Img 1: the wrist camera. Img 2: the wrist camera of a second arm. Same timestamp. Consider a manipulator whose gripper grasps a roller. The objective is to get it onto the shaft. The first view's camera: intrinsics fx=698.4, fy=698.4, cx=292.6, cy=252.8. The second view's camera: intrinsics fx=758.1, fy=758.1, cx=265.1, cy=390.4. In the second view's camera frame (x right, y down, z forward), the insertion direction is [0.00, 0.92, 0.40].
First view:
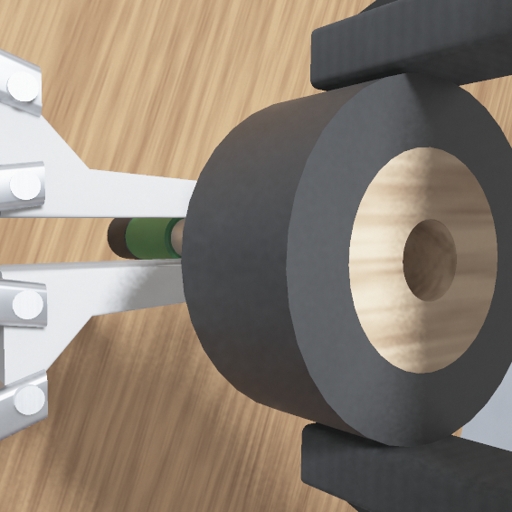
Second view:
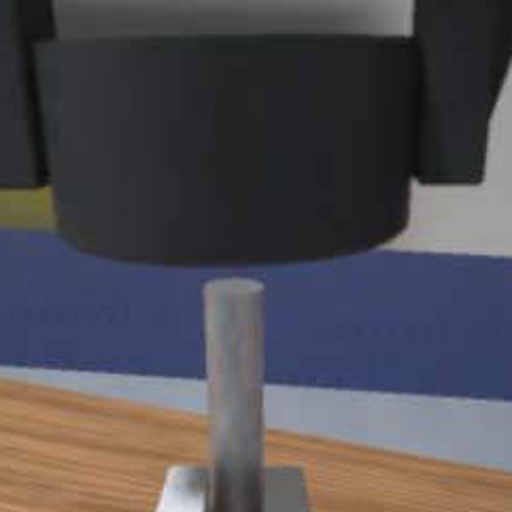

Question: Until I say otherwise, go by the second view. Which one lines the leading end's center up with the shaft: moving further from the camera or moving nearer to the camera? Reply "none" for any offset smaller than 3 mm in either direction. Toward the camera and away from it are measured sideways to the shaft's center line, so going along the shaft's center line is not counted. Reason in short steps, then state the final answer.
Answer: The second view: leading end at (233, 226), shaft at (233, 286)
The first view: leading end at (312, 256), shaft at (349, 243)
Let g be the gap along the axis, d the offset away from the second view's camera, and s the offset to the right in the second view
s ≈ 0.1 mm
In the second view it looks 6.8 mm out along the axis: 0.96 g + 0.27 d = 6.8
In the first view it looks -4.6 mm out along the axis: 0.69 g + 0.72 d + 0.07 s = -4.6
Solving: g = 12.2 mm, d = -18.1 mm
So: further
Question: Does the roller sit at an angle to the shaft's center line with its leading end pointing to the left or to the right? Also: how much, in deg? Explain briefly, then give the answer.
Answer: Leading end at (233, 226)
10 mm back along its center line: (231, 135)
If it were straight, that would be at (232, 135)
The difference has a component of 1.4 px to the left
At about 9.07 px/mm, that's 1.4 / 9.07 = 0.2 mm
Its rear end leans asin(0.2 / 10) = 1° that way, so its leading end points to the right
So: 1° right
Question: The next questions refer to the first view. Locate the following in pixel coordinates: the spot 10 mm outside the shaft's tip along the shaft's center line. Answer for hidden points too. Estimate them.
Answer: (396, 245)
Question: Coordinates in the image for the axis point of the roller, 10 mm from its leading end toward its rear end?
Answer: (368, 258)
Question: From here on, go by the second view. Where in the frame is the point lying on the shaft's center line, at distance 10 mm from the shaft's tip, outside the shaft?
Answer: (232, 216)
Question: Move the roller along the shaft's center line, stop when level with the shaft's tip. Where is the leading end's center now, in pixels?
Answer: (235, 326)
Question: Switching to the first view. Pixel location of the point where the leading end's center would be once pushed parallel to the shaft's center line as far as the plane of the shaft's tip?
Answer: (257, 252)
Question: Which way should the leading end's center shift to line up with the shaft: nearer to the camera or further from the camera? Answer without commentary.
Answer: further
